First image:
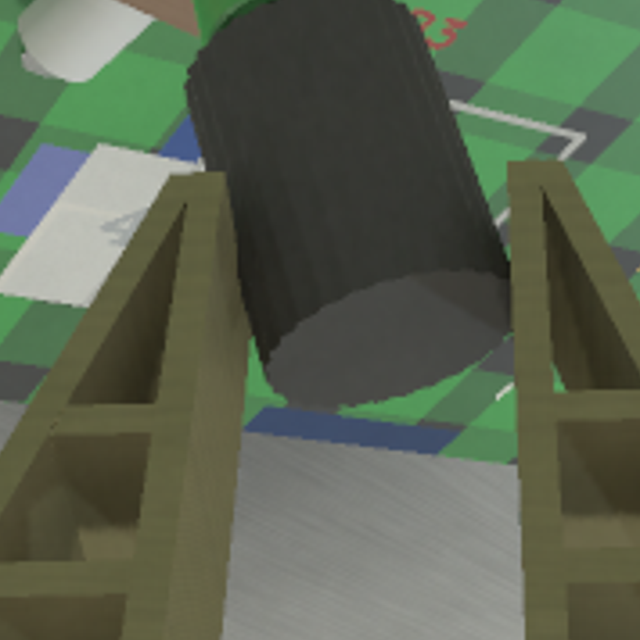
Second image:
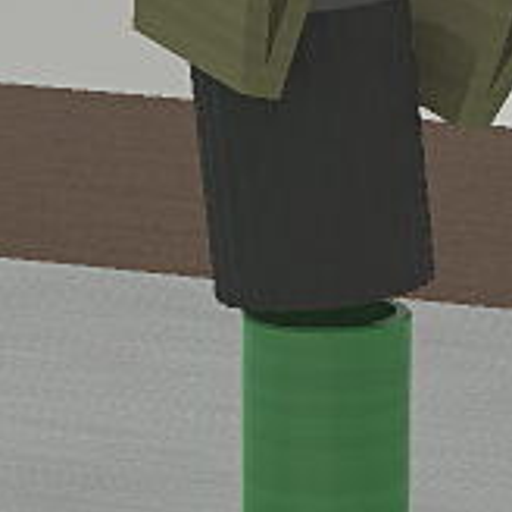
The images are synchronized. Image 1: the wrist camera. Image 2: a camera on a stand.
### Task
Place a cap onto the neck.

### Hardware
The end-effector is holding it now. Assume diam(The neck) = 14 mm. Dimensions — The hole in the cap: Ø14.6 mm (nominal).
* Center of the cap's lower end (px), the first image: (304, 65)
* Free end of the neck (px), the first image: (298, 45)
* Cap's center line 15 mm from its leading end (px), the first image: (360, 235)
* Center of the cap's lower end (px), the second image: (326, 285)
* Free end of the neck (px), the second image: (326, 309)
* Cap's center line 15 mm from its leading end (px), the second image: (307, 104)
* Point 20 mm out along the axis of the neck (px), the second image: (328, 67)
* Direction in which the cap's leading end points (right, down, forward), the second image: [0.08, 0.98, 0.20]
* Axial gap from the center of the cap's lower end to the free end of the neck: 2.0 mm
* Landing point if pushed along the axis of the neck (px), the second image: (325, 309)
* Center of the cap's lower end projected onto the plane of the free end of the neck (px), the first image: (299, 45)
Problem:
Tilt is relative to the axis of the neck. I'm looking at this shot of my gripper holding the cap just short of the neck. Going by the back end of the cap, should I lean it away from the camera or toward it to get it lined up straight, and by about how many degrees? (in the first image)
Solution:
Toward the camera, 5°
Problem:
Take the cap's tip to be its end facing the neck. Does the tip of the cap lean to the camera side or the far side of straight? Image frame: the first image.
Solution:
It leans to the camera side, by 5°.
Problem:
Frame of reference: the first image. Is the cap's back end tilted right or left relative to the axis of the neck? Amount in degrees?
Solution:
4° right
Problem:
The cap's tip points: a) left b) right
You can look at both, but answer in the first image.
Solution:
a
